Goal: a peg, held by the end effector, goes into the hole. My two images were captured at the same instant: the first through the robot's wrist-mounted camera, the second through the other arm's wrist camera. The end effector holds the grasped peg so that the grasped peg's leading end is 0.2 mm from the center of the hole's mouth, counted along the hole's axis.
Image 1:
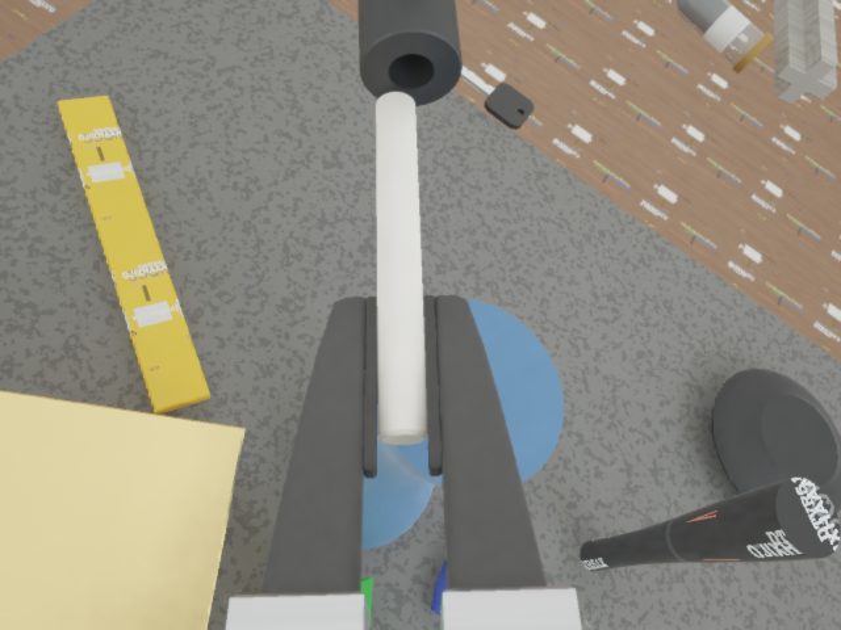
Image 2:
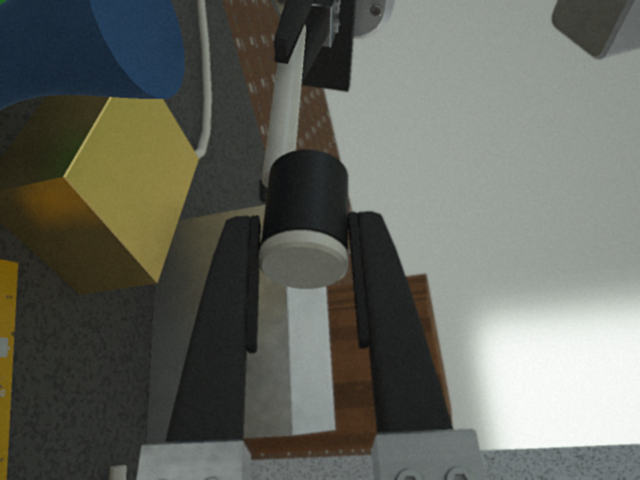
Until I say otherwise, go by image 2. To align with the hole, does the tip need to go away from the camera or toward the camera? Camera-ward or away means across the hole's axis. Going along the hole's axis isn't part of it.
toward
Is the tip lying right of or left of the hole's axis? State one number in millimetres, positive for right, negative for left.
-7.8
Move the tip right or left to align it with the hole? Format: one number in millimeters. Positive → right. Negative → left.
+7.8
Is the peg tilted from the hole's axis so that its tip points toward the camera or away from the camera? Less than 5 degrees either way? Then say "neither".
neither
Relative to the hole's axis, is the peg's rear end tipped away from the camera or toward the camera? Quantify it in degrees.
away, 1 degree
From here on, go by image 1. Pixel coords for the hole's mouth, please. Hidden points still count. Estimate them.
x=411, y=71
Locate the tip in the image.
x=395, y=103
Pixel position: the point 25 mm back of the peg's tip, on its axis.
x=397, y=207
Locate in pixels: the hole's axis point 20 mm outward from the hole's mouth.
x=417, y=155
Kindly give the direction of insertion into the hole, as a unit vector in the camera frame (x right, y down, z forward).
[-0.06, -0.90, 0.43]
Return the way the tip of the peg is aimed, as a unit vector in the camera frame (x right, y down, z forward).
[-0.03, -0.91, 0.42]
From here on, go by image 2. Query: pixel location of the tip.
x=277, y=182
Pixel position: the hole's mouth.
x=309, y=176
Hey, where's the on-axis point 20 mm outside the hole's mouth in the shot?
x=312, y=120
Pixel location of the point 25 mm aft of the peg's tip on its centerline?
x=284, y=116
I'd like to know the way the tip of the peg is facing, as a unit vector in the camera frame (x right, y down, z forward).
[-0.03, 0.81, -0.58]
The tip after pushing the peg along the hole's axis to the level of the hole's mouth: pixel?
x=277, y=183
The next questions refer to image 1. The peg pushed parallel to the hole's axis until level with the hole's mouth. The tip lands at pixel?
x=395, y=102
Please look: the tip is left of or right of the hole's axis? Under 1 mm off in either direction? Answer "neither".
left
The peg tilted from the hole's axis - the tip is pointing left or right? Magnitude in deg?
right, 1 degree
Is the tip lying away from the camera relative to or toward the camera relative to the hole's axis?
away
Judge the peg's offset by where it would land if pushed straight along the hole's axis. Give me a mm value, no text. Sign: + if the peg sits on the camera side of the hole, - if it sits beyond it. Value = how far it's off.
-8.1
